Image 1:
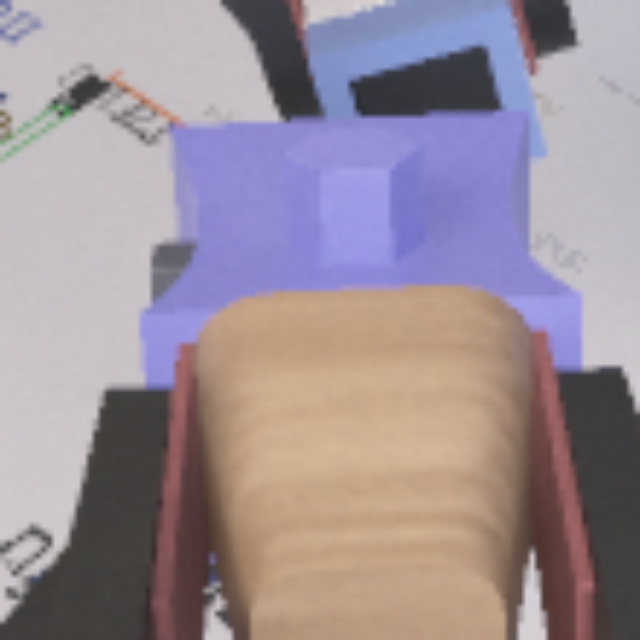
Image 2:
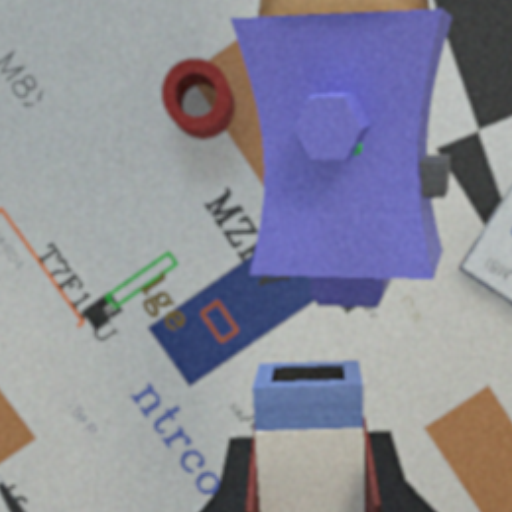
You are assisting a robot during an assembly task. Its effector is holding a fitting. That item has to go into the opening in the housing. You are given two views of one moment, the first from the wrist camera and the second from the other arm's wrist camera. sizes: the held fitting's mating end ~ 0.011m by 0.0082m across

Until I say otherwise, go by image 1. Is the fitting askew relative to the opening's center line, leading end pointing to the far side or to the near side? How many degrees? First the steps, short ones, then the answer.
If it were straight, the fitting would be seen about 28° from end-on
It's seen about 22° from end-on
Its back end leans 28 - 22 = 6° to the near side, so its leading end points to the far side
Final answer: Far side, 6 degrees
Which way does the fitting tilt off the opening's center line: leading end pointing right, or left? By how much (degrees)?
Right, 1 degree
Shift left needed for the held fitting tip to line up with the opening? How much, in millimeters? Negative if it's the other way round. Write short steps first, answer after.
Leading end at (353, 199), opening at (429, 108)
Gap along the axis ≈ 11.4 mm
Pushed straight in, it lands at (346, 134)
Its miss has a component of 85.3 px left
Scale that way ≈ 12.26 px/mm
Offset = 85.3 / 12.26 = 7.0 mm
Final answer: -7.0
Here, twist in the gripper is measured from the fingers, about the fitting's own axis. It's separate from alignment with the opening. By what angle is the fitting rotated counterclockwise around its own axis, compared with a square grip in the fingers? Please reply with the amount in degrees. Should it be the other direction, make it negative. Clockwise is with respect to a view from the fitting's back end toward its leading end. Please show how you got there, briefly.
Across its leading end, its midline runs from (293, 201) to (412, 196)
Square in the fingers, that would run from (293, 201) to (412, 196)
So it's rolled about 0°
Final answer: 0
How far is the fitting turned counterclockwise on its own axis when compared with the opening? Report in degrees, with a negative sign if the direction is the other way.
-13
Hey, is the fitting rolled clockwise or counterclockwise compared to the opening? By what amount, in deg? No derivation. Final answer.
Clockwise, 13 degrees
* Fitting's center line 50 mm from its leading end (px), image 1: (371, 531)
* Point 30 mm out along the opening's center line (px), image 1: (461, 294)
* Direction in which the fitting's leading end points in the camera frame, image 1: [-0.04, -0.44, 0.90]
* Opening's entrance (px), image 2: (308, 373)
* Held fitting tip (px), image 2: (351, 300)
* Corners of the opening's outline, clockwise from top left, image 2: (273, 366), (343, 365), (345, 380), (270, 382)
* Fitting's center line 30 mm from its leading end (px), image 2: (347, 88)
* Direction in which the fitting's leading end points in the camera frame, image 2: [0.03, 0.90, 0.43]
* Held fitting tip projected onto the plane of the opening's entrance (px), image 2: (352, 371)
